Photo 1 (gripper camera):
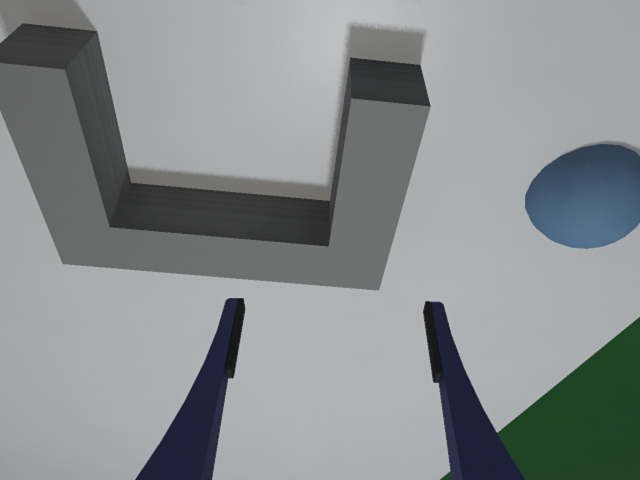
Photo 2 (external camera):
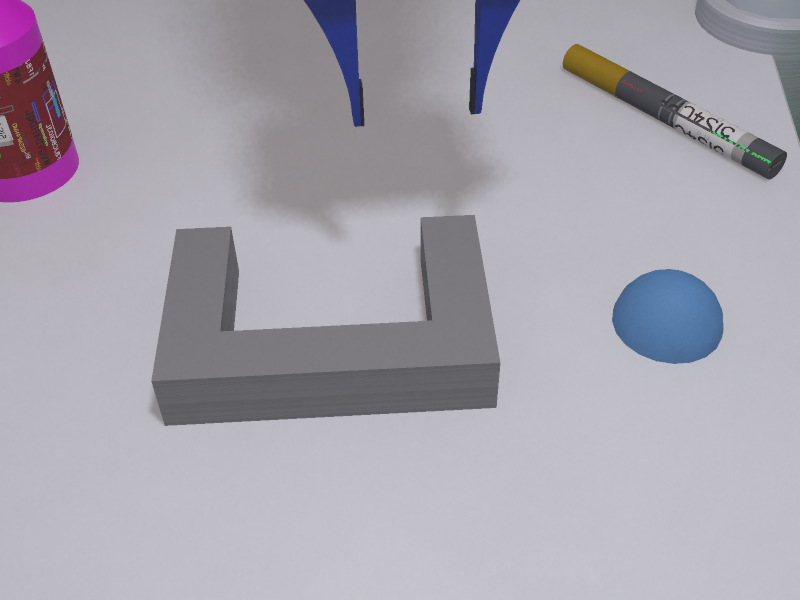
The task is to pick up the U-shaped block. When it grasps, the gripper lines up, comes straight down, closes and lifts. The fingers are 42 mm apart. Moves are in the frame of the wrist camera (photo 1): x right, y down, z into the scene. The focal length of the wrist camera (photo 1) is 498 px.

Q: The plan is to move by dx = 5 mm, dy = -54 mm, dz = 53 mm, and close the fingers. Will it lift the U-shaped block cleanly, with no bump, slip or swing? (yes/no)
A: no

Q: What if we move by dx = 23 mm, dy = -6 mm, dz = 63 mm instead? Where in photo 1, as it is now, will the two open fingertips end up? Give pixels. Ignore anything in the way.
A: [333, 264] and [450, 266]

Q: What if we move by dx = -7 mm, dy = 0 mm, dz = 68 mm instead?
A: [254, 278] and [367, 280]
